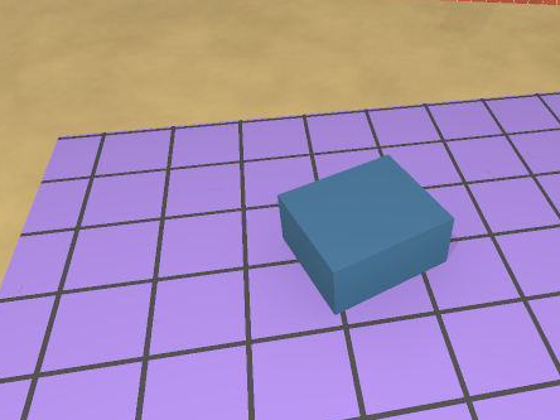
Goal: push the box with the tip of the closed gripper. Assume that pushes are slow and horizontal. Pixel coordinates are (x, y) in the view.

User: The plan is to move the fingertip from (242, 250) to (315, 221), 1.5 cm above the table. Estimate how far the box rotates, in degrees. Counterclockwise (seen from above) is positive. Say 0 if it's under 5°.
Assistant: -16
